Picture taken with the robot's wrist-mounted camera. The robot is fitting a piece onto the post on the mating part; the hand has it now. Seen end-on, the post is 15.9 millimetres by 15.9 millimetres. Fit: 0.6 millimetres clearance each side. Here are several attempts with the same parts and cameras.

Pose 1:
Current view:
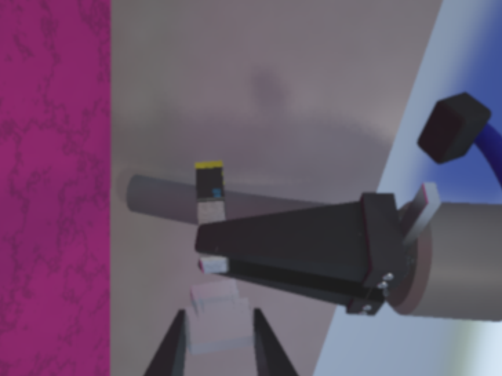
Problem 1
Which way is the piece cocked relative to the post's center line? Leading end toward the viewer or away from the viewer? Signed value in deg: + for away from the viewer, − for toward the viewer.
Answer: 3
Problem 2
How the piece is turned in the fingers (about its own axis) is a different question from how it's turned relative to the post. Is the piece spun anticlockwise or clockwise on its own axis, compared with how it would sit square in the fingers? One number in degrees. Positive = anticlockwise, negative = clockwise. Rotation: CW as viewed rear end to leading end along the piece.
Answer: 7
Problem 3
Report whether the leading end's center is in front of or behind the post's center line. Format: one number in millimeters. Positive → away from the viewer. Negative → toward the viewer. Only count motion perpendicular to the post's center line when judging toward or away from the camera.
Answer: 0.1
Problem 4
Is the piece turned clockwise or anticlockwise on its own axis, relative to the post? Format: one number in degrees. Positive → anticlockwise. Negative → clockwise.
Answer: 3
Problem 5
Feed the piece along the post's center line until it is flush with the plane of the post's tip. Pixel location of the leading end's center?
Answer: (214, 266)
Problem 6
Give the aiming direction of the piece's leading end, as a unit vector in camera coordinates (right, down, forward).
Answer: [-0.11, -0.82, 0.56]
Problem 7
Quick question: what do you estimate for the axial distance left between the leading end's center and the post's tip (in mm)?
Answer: 17.5 mm

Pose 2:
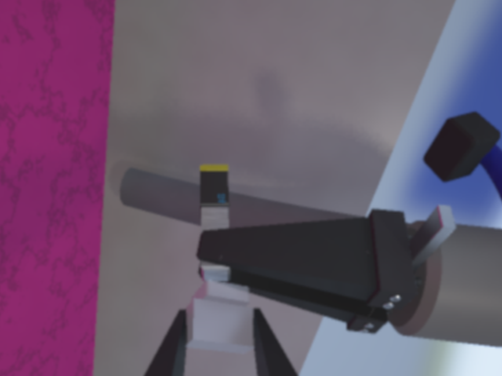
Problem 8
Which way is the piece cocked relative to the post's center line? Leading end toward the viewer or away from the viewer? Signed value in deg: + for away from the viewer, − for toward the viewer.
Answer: -1
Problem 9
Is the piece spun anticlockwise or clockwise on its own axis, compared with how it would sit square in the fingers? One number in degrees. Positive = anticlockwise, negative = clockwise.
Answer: -23
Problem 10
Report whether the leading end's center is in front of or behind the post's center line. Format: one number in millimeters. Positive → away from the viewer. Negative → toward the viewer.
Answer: 2.1
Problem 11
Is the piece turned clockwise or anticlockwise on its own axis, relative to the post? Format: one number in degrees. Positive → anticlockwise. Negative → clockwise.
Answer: -23
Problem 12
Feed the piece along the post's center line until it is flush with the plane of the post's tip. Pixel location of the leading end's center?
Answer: (219, 277)
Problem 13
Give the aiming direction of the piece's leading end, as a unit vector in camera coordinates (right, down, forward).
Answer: [-0.01, -0.87, 0.49]
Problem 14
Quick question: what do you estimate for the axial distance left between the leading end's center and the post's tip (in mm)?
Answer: 9.7 mm

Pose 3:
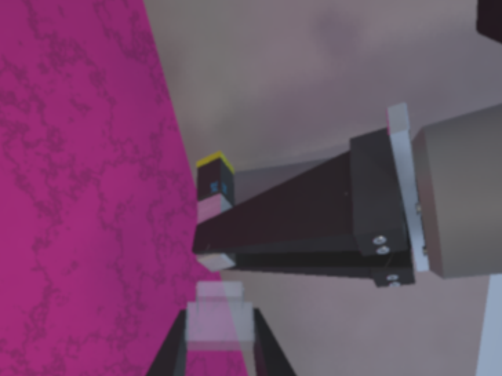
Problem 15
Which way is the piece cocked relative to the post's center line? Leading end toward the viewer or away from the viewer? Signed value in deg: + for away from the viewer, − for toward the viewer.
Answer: 4
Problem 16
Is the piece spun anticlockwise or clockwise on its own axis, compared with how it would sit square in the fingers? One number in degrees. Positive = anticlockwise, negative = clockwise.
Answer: 0
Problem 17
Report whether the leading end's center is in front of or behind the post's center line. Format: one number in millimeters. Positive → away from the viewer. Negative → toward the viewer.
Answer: 4.4
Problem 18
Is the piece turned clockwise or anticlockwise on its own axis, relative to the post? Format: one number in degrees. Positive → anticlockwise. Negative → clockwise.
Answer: -31
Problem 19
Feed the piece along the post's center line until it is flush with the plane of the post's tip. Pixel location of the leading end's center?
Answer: (219, 268)
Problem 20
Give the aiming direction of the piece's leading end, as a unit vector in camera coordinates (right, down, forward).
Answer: [0.00, -0.83, 0.56]
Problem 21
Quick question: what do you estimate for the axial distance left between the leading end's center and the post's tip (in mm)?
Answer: 16.0 mm

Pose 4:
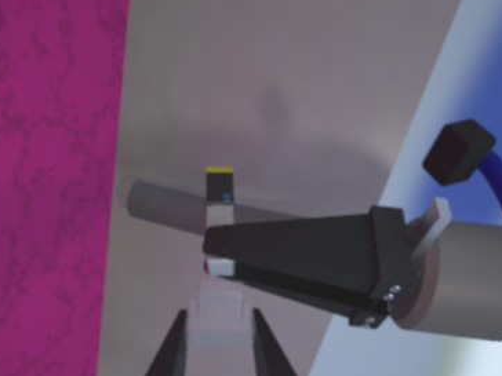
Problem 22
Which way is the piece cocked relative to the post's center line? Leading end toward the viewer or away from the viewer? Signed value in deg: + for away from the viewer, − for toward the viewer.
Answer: 17
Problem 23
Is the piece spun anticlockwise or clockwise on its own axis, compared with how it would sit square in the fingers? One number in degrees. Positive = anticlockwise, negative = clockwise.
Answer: -2
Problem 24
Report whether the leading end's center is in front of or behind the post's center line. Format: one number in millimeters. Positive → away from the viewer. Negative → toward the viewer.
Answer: 5.1
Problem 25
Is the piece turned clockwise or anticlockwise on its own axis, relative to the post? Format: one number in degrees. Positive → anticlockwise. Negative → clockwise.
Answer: -2
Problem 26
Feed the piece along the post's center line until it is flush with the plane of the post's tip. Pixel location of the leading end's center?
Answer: (220, 274)
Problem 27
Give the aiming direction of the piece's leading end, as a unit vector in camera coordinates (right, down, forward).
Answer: [0.01, -0.63, 0.77]
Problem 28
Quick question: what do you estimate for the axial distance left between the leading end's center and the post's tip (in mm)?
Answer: 15.3 mm

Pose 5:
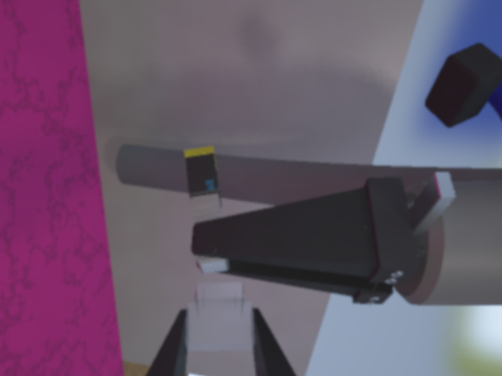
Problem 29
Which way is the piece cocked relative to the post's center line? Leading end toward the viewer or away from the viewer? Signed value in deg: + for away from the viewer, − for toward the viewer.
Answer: 6
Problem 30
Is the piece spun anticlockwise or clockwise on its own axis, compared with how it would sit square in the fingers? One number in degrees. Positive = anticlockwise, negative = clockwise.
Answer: 0
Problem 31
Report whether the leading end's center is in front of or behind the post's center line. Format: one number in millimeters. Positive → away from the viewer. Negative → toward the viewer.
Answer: 4.5
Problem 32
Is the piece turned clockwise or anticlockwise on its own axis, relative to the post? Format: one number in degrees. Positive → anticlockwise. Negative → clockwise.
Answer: -6
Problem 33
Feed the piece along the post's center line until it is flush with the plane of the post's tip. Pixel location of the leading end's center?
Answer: (216, 270)
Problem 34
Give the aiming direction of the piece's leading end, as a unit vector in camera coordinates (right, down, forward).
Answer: [-0.01, -0.87, 0.49]
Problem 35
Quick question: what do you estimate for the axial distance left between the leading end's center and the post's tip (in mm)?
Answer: 13.5 mm

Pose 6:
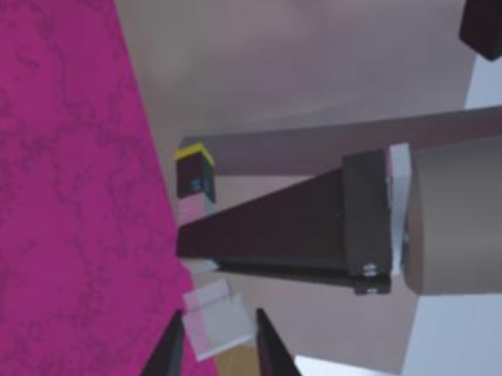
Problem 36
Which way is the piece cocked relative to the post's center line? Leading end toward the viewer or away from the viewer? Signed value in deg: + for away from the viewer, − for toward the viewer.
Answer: 3
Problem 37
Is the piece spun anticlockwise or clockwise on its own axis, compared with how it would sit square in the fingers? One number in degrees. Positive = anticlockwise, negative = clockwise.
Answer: 0
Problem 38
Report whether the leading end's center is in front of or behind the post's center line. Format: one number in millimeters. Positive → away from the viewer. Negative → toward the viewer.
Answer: -0.4
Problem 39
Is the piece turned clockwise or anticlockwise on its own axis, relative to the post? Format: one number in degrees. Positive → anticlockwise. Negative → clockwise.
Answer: -24
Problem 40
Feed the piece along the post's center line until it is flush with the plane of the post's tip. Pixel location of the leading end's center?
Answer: (203, 267)
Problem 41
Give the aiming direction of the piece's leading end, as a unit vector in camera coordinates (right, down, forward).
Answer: [-0.39, -0.84, 0.38]
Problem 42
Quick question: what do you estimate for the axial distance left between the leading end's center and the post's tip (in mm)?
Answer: 15.8 mm

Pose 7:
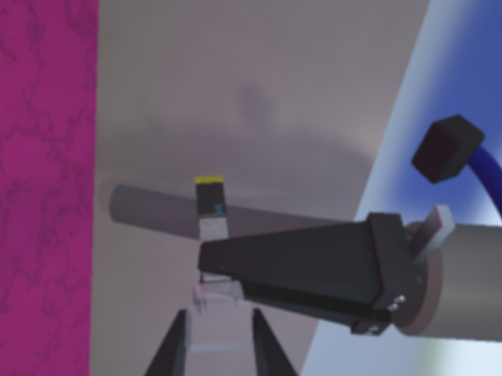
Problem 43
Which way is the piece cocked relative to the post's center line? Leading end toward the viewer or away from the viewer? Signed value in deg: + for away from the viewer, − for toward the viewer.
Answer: -3
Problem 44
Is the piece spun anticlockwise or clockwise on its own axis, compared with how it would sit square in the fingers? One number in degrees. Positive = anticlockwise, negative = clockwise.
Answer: 9
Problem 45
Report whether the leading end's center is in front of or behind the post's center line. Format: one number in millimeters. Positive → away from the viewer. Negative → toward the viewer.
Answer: 0.4
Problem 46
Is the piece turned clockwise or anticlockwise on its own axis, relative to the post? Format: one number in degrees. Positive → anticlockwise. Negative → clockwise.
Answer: 9
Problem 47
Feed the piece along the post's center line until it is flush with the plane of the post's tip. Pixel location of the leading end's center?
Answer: (218, 286)
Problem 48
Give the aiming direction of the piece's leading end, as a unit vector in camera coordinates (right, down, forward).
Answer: [-0.01, -0.87, 0.49]
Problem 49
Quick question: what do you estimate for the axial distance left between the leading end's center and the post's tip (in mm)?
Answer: 4.0 mm

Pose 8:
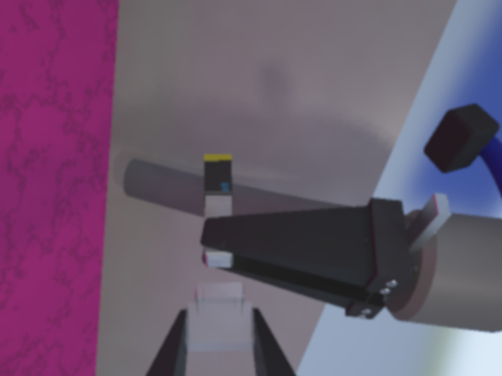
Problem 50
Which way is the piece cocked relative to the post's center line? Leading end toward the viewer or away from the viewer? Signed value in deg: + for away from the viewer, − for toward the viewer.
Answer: 0
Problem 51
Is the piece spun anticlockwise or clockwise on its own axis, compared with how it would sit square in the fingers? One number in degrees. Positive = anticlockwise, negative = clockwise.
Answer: 0
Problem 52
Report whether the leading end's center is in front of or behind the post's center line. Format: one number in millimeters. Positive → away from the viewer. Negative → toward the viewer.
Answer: 0.0
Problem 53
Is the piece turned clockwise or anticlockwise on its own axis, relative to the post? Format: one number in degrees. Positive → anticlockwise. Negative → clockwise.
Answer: 0
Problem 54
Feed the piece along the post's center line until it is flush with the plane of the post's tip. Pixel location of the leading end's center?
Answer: (219, 261)
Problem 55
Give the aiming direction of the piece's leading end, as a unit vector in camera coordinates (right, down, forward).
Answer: [-0.01, -0.87, 0.49]
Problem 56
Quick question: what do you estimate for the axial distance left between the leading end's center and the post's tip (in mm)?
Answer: 20.0 mm
